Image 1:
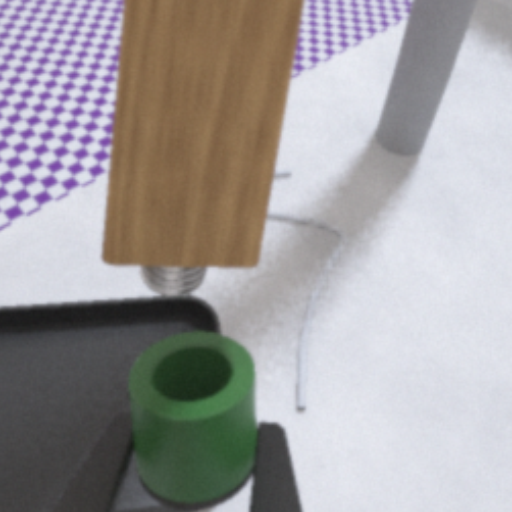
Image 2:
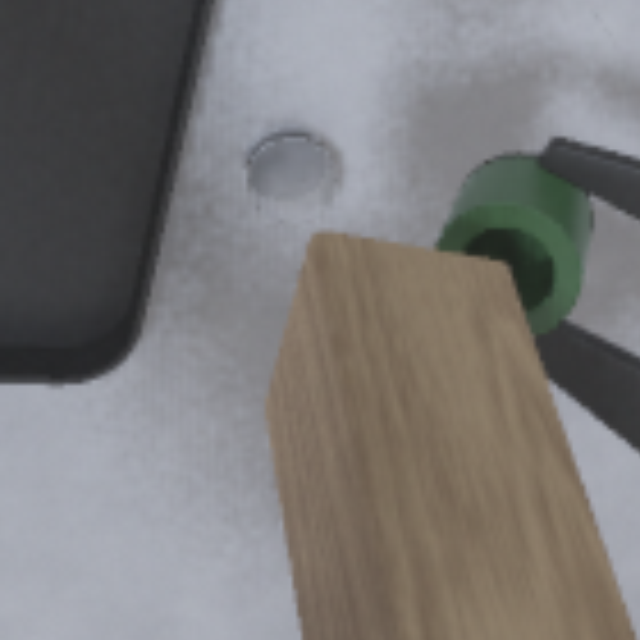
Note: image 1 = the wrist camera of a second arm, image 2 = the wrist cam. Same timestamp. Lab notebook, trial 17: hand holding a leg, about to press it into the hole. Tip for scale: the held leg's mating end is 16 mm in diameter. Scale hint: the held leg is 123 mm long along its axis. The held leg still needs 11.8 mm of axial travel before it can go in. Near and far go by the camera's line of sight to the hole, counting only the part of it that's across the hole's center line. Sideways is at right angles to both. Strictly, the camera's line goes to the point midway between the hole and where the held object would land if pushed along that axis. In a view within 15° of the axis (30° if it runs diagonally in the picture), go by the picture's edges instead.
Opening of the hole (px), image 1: (192, 370)
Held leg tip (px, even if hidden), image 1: (173, 272)
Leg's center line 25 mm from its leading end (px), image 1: (183, 194)
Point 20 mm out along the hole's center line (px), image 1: (187, 289)
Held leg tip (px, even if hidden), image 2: (374, 284)
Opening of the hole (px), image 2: (506, 273)
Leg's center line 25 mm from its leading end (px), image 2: (392, 354)
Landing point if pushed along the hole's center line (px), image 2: (390, 253)
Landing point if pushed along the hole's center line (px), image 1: (176, 314)
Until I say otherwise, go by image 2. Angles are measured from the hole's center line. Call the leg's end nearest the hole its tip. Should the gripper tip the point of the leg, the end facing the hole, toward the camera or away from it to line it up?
Toward the camera
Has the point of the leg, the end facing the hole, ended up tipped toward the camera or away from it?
Away from it
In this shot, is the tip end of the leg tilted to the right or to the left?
It's tilted to the left.
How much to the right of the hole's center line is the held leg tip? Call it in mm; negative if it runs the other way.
-20.2
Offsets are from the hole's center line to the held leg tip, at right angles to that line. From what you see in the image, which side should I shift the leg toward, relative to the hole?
The right
